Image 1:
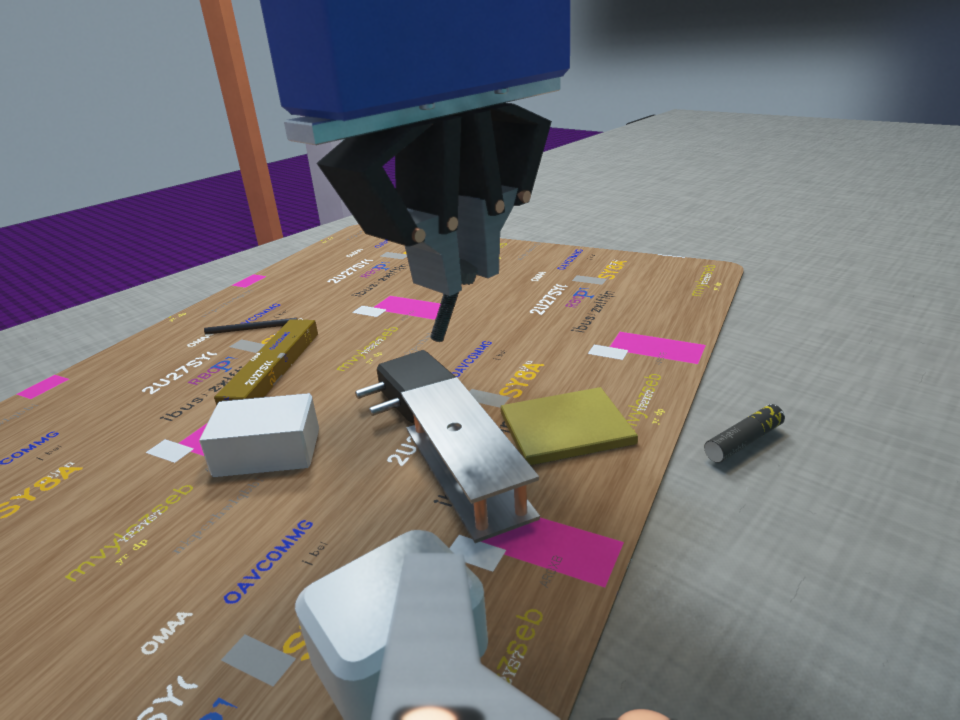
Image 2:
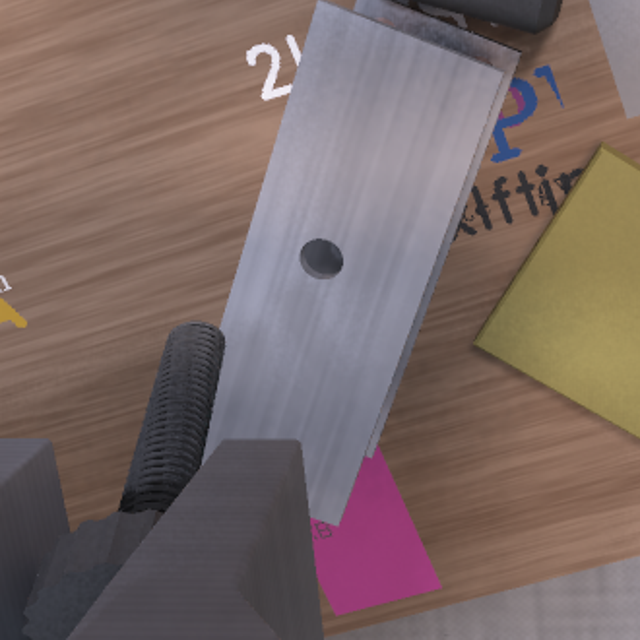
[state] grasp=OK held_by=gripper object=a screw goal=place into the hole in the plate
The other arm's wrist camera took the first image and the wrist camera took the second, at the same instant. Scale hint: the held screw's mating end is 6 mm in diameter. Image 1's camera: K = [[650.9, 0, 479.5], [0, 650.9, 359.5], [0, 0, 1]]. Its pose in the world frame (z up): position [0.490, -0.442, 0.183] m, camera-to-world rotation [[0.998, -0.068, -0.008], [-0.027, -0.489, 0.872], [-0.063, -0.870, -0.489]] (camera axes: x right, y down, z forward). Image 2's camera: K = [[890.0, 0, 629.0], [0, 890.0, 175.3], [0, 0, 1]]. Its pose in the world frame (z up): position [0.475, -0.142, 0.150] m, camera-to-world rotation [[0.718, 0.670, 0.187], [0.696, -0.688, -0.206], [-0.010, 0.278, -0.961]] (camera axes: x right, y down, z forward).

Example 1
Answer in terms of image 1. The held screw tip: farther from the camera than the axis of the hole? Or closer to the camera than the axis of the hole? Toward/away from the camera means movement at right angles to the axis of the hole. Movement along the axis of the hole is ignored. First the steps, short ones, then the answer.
Image 1: tip at [436, 338], hole at [454, 426]
Image 2: tip at [197, 340], hole at [321, 259]
Let g be the gap along the axis, d the offset away from image 1's camera, and s the offset to the right in image 1
s ≈ -3.5 mm
In image 1 it looks 36.2 mm out along the axis: 0.82 g + 0.57 d = 36.2
In image 2 it looks 14.9 mm out along the axis: 0.48 g - 0.87 d - 0.06 s = 14.9
Solving: g = 40.4 mm, d = 5.4 mm
Answer: Farther
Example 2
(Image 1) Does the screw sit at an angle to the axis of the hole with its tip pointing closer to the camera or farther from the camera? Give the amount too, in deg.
Farther, 2°
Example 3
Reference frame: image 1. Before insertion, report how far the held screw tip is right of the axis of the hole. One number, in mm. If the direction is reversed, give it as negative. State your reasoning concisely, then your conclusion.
Tip at [436, 338], hole at [454, 426]
Gap along the axis ≈ 40.4 mm
Pushed straight in, it lands at [445, 420]
Its miss has a component of 8.0 px left
Scale that way ≈ 2.32 px/mm
Offset = 8.0 / 2.32 = 3.4 mm
Answer: -3.4
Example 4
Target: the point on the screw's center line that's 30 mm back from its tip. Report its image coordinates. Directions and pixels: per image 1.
[457, 272]
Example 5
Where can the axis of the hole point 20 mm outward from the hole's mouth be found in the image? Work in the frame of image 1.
[450, 387]
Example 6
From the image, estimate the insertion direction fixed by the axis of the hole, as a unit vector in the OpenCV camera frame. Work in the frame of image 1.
[0.06, 0.87, 0.49]
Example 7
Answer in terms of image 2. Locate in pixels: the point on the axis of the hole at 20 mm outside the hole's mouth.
[270, 314]
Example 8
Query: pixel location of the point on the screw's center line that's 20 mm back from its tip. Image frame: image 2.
[161, 486]
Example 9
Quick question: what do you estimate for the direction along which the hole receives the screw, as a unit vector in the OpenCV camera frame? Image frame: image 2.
[0.01, -0.28, 0.96]
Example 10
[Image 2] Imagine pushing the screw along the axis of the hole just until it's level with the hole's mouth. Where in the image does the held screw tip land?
[322, 220]
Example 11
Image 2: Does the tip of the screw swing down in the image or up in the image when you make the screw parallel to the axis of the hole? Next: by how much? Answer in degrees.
Down, 15°
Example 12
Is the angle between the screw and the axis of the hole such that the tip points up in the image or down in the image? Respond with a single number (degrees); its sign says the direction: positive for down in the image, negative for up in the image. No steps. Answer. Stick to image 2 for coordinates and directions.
-15
